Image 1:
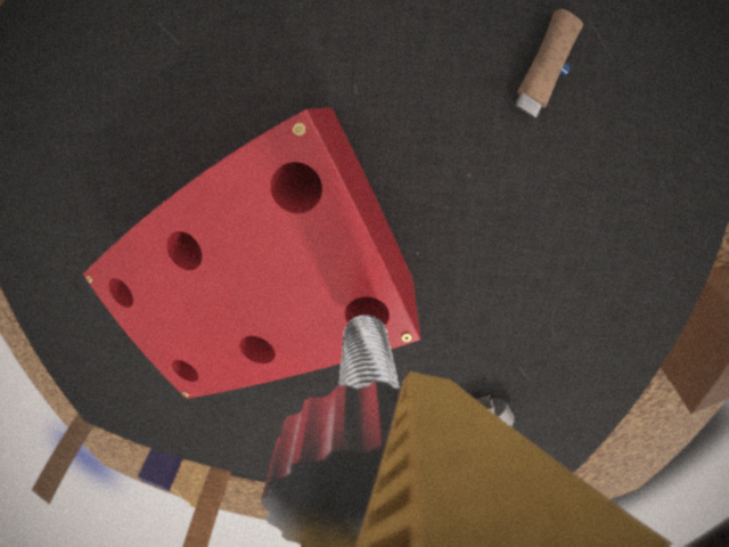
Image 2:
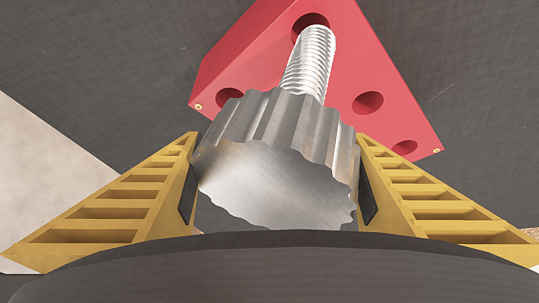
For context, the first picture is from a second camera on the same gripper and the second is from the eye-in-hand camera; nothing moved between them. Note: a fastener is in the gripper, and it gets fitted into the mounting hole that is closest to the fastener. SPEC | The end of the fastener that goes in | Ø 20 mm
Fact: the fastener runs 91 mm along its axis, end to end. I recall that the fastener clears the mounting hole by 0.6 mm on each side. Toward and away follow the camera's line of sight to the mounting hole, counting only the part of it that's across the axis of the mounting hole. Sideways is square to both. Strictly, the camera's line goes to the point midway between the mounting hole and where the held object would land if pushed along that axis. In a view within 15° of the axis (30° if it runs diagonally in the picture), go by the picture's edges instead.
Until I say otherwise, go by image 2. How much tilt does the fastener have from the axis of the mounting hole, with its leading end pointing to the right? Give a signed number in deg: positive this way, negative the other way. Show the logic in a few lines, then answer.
Leading end at (316, 43)
50 mm back along its center line: (296, 106)
If it were straight, that would be at (332, 109)
The difference has a component of 34.0 px to the left
At about 2.67 px/mm, that's 34.0 / 2.67 = 12.7 mm
Its rear end leans asin(12.7 / 50) = 15° that way, so its leading end points to the right
Final answer: 15
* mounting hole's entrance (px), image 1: (367, 315)
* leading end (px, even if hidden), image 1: (365, 334)
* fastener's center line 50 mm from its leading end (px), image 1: (369, 405)
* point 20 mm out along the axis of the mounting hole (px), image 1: (364, 344)
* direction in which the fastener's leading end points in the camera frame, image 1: [-0.03, -0.26, 0.97]
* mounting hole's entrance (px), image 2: (310, 33)
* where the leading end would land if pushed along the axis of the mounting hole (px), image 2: (314, 32)
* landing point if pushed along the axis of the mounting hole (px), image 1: (366, 318)
